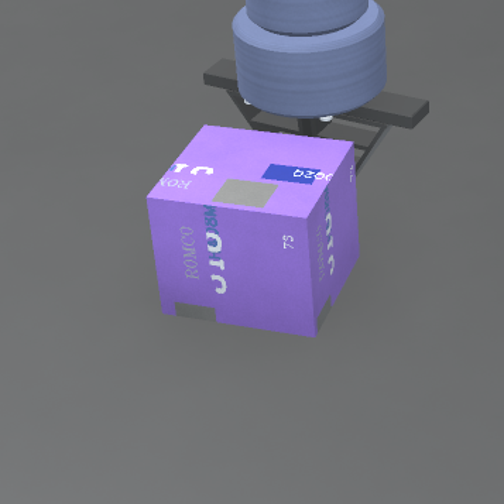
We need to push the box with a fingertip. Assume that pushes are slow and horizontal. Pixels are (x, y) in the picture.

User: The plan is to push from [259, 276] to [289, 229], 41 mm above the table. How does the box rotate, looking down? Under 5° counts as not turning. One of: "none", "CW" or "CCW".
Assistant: CCW
